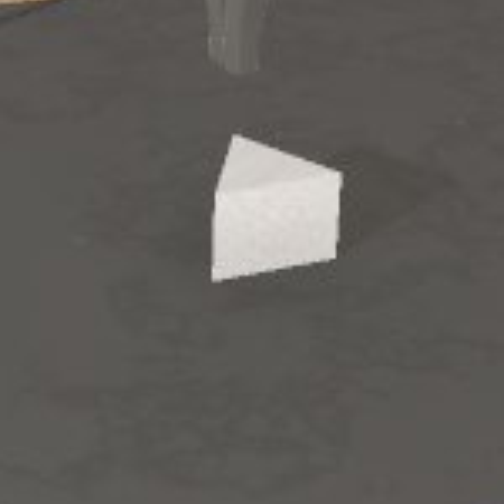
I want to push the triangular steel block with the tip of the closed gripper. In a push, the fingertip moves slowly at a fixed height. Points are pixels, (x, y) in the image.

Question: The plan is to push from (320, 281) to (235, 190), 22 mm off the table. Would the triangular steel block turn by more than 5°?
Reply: Yes
